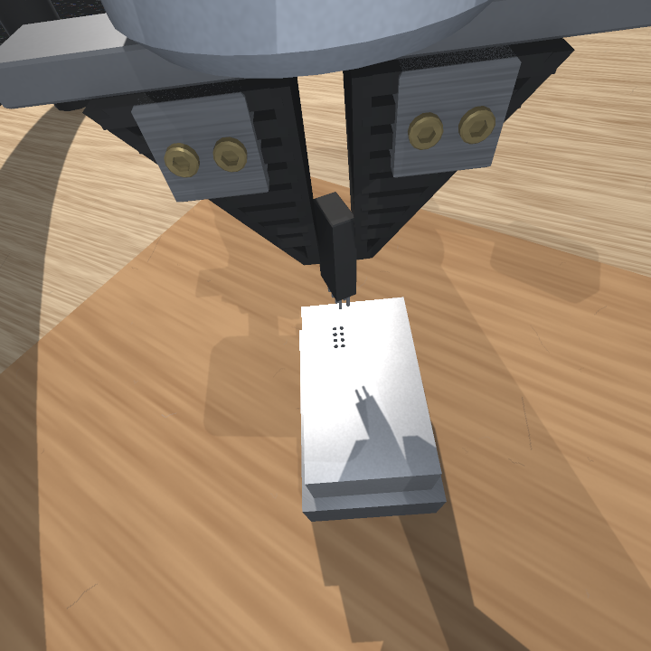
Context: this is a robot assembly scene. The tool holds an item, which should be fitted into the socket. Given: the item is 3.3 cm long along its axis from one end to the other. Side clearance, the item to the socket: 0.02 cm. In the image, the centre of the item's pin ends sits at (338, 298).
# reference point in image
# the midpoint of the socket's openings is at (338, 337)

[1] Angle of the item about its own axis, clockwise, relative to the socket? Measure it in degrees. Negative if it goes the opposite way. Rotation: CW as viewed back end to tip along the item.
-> -21.3
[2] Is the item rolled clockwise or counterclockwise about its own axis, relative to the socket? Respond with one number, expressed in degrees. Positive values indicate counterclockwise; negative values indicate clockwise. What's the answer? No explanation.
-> 21.3
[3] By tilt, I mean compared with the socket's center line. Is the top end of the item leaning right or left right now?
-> Right
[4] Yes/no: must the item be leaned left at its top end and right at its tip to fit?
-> yes
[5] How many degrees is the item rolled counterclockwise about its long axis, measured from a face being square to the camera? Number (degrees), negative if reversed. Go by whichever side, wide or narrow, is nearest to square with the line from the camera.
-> 23.1
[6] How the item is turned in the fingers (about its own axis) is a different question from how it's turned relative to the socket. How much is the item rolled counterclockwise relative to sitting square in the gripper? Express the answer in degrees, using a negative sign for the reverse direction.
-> 21.3
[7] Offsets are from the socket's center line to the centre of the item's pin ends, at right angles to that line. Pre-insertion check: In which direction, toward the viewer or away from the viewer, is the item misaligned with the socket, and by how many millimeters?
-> Toward the viewer, 3 mm
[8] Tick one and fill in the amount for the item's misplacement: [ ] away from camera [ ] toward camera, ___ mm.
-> Toward camera, 3 mm
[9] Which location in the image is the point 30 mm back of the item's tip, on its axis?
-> (334, 218)
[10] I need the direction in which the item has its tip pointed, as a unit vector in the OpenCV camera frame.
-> [0.06, 0.57, 0.82]
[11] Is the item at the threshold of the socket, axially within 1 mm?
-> No
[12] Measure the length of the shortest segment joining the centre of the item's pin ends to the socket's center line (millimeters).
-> 3 mm
